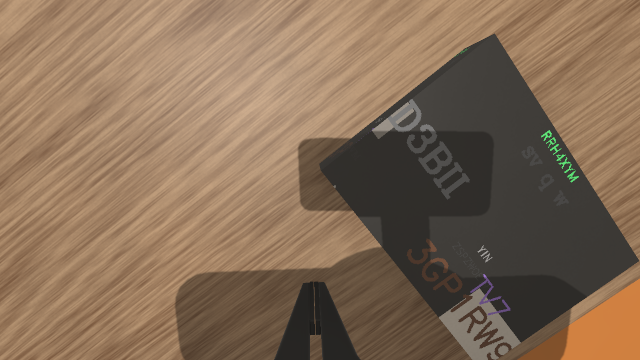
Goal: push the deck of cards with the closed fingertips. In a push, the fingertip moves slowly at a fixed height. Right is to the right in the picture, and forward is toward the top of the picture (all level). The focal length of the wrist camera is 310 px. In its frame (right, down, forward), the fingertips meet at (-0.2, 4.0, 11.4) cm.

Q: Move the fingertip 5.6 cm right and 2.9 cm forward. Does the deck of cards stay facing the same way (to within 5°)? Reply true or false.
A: true

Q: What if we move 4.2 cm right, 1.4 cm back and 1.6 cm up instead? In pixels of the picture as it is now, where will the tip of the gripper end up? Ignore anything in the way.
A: (442, 349)

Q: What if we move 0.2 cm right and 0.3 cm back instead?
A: (319, 294)

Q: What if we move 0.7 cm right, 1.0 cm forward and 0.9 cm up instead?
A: (334, 272)

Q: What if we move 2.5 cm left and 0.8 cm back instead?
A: (245, 309)

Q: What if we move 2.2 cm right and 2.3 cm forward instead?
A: (375, 228)
